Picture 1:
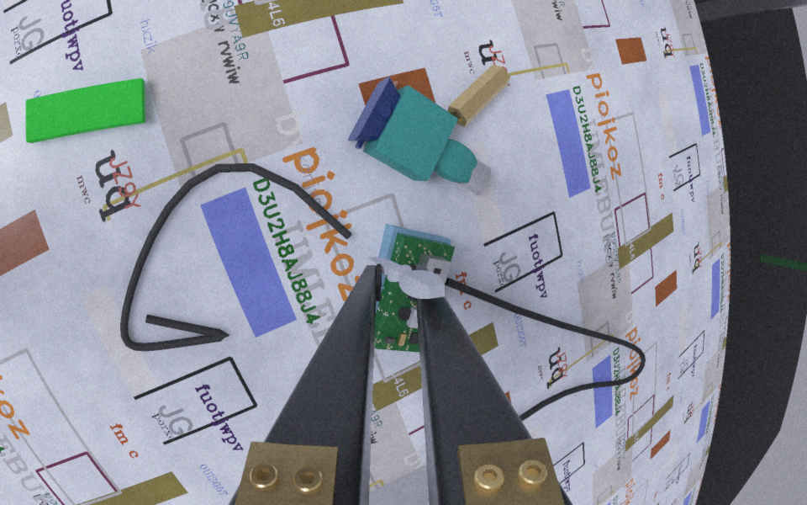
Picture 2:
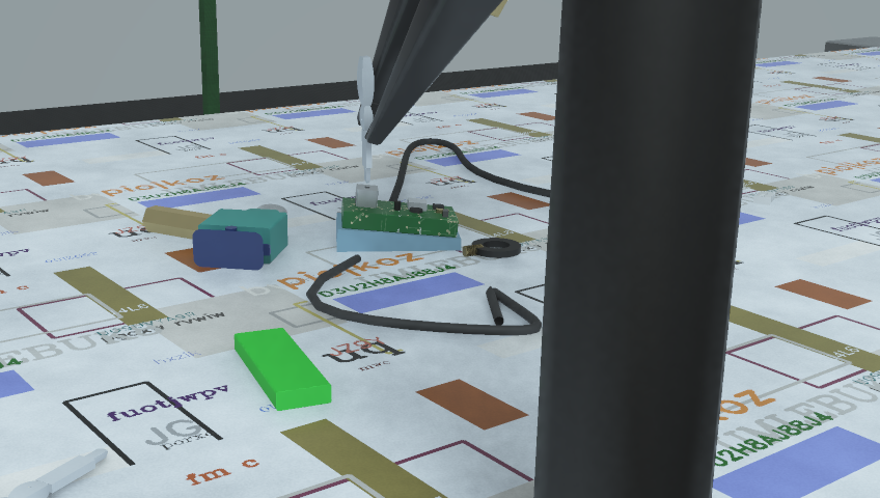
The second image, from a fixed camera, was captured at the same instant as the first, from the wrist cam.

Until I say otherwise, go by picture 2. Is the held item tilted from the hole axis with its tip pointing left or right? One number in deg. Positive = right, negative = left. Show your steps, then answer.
Tip at (367, 182)
50 mm back along its center line: (365, 84)
If it were straight, that would be at (377, 83)
The difference has a component of 11.6 px left
At about 2.05 px/mm, that's 11.6 / 2.05 = 5.7 mm
Its back end leans asin(5.7 / 50) = 7° that way, so its tip points right
=> 7
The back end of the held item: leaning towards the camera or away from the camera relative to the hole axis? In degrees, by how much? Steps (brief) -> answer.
If it were straight, the held item would be seen about 77° from end-on
It's seen about 75° from end-on
Its back end leans 77 - 75 = 2° towards the camera, so its tip points away from the camera
=> Towards, 2°
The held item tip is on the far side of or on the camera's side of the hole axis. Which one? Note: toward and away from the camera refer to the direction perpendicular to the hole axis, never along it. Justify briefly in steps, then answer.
Picture 2: tip at (367, 182), hole at (367, 187)
Picture 1: tip at (370, 259), hole at (437, 271)
Let g be the gap along the axis, d the offset away from picture 2's camera, and s the offset to the right in picture 2
s ≈ -0.2 mm
In picture 2 it looks 2.3 mm out along the axis: 0.97 g + 0.23 d = 2.3
In picture 1 it looks -26.5 mm out along the axis: 0.53 g + 0.81 d + 0.24 s = -26.5
Solving: g = 12.0 mm, d = -40.5 mm
=> Camera's side
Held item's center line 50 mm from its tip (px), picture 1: (417, 282)
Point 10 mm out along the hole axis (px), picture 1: (446, 277)
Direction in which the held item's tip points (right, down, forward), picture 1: [-0.37, -0.13, 0.92]
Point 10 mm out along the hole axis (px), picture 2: (369, 169)
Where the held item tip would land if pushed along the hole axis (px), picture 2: (365, 205)
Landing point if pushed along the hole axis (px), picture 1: (362, 252)
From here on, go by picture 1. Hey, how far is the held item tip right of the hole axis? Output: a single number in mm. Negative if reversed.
-37.8
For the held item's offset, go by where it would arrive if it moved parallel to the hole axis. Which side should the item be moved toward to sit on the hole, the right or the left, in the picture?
right
